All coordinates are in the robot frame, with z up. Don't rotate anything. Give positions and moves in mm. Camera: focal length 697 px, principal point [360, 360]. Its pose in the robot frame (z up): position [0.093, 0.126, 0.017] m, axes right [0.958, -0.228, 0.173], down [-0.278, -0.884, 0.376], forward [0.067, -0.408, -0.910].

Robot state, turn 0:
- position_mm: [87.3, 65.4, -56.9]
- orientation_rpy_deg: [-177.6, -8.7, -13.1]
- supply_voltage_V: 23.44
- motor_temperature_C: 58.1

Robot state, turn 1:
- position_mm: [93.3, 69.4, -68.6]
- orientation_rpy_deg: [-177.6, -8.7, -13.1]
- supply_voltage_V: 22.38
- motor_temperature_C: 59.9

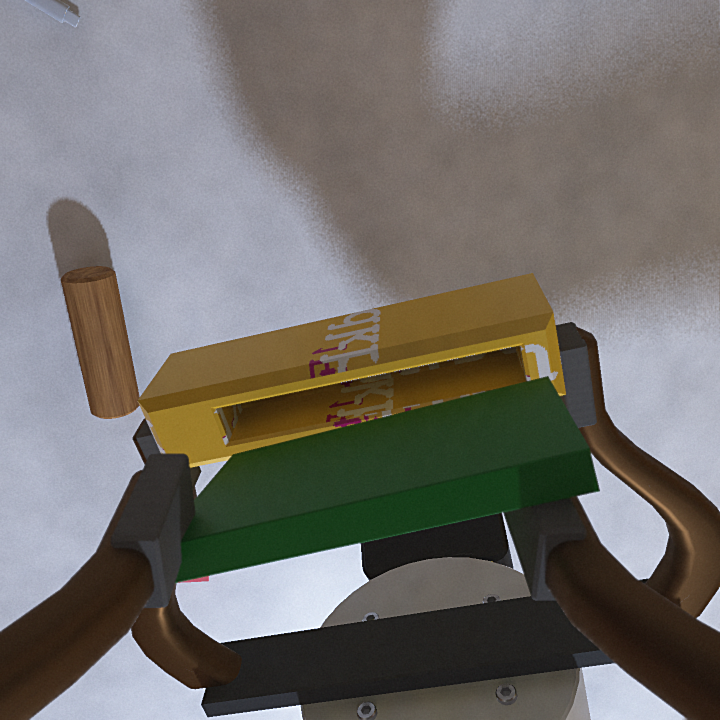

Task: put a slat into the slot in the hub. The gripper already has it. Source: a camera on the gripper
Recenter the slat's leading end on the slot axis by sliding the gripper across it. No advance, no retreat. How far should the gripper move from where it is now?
[-3.9, 1.4, -0.9]
